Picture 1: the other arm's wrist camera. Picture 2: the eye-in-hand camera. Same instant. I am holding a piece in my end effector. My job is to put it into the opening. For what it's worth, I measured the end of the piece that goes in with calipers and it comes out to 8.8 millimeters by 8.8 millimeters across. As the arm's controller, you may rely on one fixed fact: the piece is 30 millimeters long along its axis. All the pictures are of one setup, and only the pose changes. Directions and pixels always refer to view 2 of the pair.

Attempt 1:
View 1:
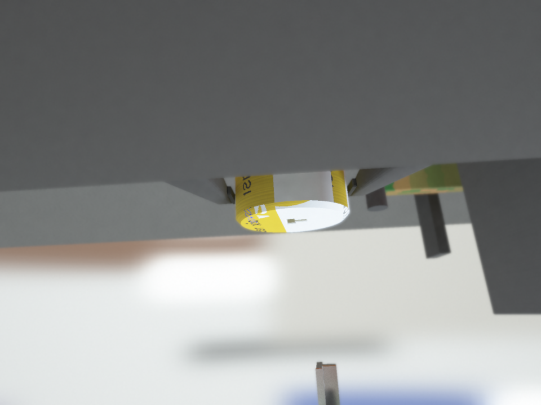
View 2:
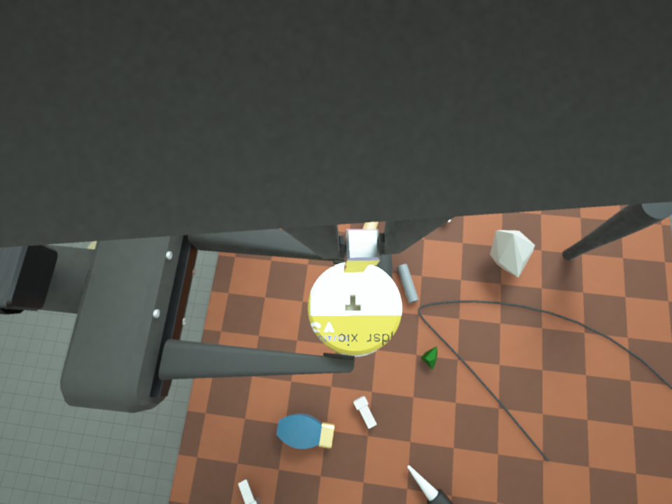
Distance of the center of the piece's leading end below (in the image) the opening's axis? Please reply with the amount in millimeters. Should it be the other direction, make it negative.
-8.1
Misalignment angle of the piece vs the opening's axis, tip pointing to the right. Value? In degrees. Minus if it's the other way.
-7
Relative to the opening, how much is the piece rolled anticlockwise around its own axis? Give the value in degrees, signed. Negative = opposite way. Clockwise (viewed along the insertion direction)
+2
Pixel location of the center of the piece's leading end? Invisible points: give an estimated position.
(353, 263)
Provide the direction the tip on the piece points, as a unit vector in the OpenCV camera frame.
[-0.09, 0.27, 0.96]

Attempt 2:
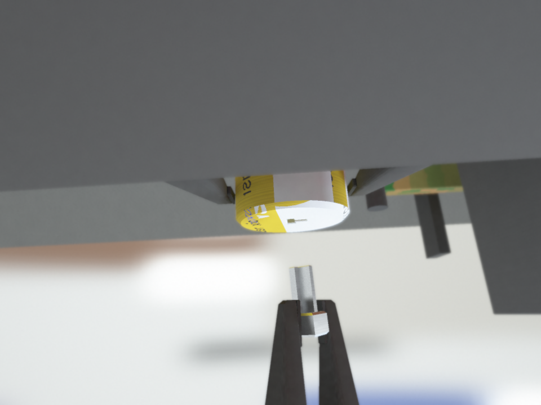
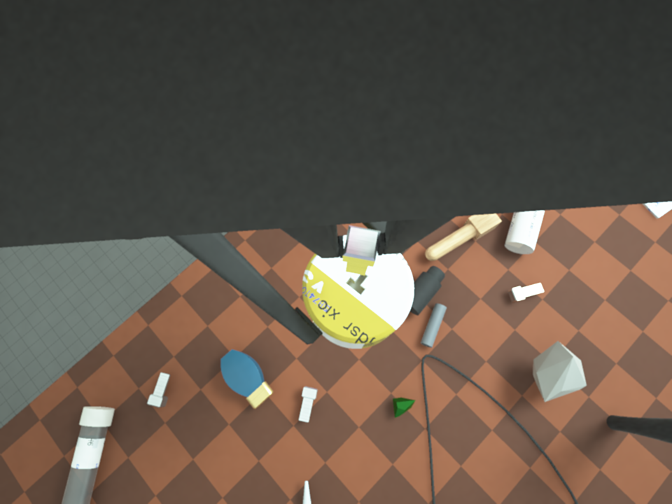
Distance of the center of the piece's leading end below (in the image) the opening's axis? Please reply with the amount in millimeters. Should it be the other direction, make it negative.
-2.8
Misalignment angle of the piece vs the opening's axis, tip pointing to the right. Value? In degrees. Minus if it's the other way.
-2
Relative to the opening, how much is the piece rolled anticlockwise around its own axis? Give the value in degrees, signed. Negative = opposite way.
+28
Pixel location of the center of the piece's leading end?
(356, 264)
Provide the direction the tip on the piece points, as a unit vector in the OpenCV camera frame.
[-0.02, 0.31, 0.95]
